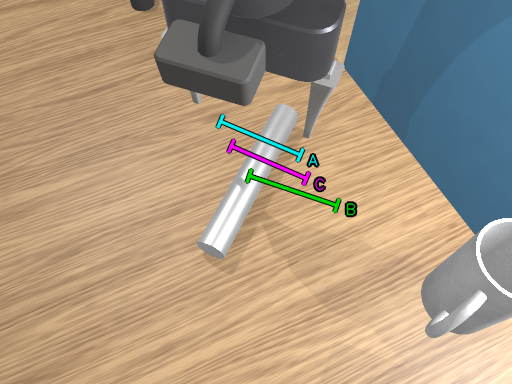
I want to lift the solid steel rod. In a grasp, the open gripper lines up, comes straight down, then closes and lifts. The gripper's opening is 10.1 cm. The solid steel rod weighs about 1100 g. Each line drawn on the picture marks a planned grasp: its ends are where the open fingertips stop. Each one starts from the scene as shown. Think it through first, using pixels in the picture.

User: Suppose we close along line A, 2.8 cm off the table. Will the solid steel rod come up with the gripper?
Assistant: Open fingertips: (220, 121) and (300, 154)
Way in: clear.
The fingers overlap it by 0.3 cm from their tips.
They meet a corner or a slope.
That's too steep for friction to hold.
Answer: No.

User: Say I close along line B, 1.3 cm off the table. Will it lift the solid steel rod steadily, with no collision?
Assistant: Open fingertips: (249, 175) and (336, 205)
Way in: a finger hits the solid steel rod at (248, 168).
Answer: No
